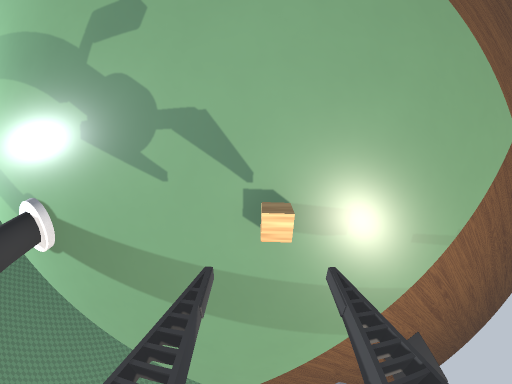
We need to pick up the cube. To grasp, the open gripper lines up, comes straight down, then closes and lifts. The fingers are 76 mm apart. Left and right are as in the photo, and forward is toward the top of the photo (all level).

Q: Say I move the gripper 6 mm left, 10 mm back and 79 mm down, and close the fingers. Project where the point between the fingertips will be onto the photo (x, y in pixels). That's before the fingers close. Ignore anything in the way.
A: (261, 233)

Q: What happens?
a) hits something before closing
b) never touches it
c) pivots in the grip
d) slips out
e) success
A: d
